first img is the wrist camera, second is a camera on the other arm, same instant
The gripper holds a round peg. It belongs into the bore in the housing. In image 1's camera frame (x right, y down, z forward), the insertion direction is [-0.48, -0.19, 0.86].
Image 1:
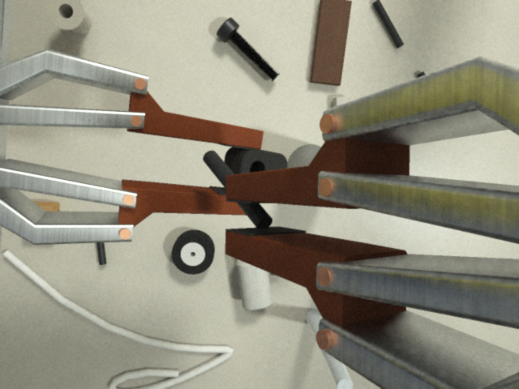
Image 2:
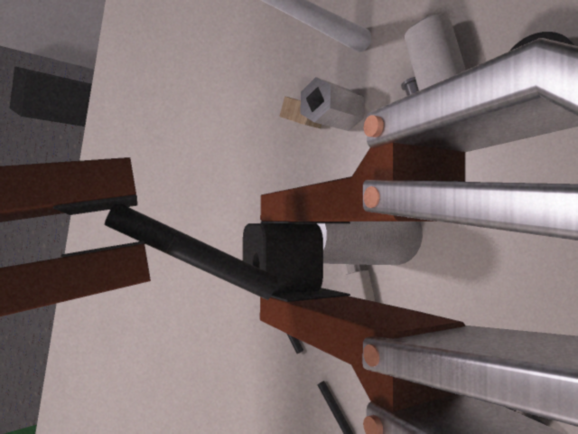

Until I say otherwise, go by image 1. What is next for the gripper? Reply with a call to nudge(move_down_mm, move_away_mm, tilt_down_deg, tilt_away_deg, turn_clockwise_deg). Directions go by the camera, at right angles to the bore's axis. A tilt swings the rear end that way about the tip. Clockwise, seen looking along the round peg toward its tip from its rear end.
nudge(-0.4, 26.0, -23, -16, 0)
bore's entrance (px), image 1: x=257, y=169
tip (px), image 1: x=209, y=156
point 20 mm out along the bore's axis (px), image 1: x=280, y=176
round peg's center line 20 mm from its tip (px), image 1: x=232, y=184
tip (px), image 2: x=272, y=288
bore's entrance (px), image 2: x=255, y=265
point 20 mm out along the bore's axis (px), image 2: x=191, y=267
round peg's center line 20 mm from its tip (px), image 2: x=202, y=255
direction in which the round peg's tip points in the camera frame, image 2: [0.89, 0.44, 0.14]
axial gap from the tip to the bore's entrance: 0.003 m
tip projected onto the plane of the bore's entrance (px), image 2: x=283, y=287
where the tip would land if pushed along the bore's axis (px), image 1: x=207, y=156

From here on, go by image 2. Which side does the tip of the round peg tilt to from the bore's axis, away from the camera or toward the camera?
toward
